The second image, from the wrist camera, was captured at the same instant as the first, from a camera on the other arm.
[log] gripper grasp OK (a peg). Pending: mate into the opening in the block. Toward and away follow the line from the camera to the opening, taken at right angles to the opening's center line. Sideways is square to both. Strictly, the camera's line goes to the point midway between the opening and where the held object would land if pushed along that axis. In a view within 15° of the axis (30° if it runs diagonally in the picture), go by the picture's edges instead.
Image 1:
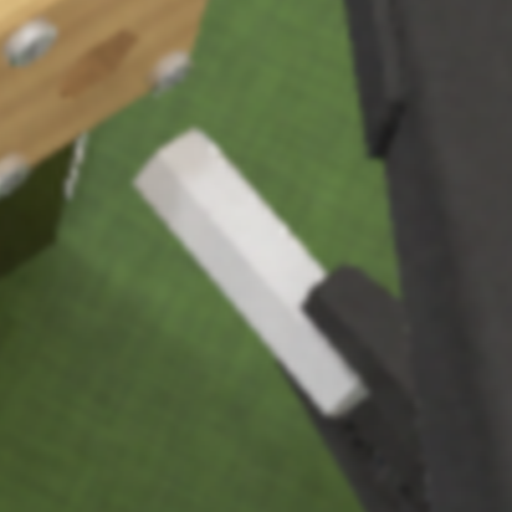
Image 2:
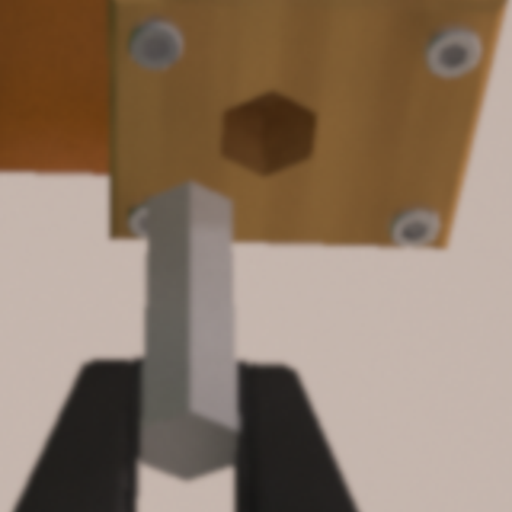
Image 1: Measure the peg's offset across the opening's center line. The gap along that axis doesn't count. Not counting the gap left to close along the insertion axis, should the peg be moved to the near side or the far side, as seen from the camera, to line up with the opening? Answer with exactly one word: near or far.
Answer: near

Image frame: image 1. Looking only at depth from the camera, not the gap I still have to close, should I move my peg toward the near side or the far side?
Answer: Toward the near side.

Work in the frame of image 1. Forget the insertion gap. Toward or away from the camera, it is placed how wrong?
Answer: Too far away from the camera
